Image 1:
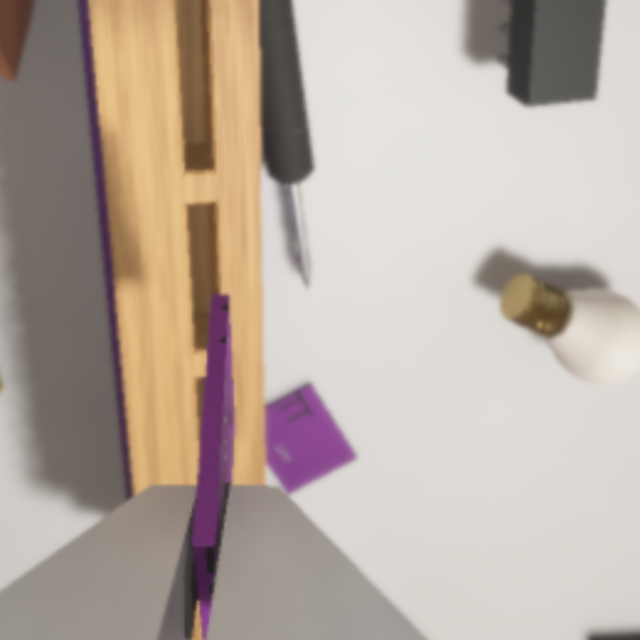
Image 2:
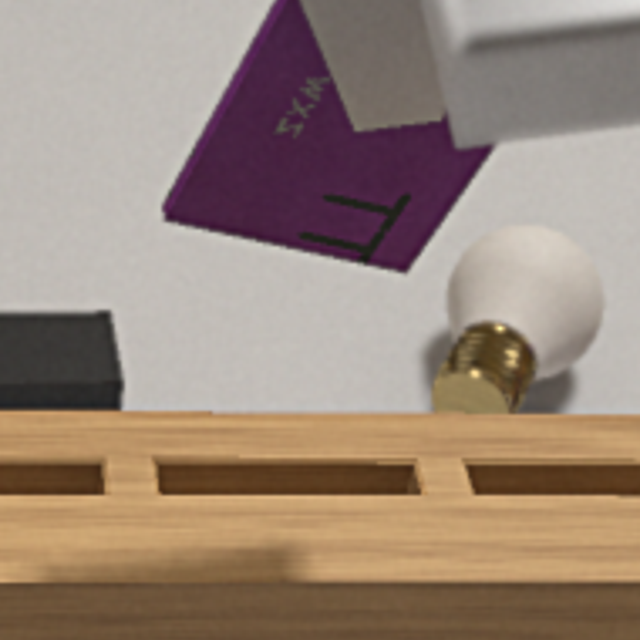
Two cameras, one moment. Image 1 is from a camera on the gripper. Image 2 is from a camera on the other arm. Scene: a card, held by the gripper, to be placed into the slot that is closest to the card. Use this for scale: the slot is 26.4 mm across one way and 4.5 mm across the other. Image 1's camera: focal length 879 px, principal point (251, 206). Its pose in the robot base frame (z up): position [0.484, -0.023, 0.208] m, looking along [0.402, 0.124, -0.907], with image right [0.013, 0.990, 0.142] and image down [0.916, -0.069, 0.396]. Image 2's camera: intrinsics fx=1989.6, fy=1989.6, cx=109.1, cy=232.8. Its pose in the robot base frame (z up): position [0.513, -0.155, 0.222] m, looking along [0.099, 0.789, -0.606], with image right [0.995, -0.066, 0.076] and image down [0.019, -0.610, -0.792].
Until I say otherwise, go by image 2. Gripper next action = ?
Tilt the card's back end 17 degrees left and 5 degrees farther from the camera, pivoting on its leading end. Move the card 0.004 m right and 0.001 m farther from the camera. Then push it straight in.
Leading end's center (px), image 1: (224, 361)
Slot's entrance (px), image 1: (204, 280)
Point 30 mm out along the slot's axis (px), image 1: (226, 390)
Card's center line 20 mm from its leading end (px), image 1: (216, 501)
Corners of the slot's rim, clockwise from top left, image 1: (186, 205), (215, 203), (221, 349), (194, 352)
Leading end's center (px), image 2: (285, 241)
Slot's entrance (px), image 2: (289, 476)
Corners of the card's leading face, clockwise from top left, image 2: (161, 205), (402, 258), (405, 275), (162, 223)
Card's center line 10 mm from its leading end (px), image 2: (331, 167)
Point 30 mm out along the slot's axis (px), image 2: (332, 238)
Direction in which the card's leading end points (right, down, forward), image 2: [-0.35, 0.65, 0.68]
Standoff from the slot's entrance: 0.030 m
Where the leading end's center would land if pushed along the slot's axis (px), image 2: (246, 476)
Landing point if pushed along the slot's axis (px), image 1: (202, 256)
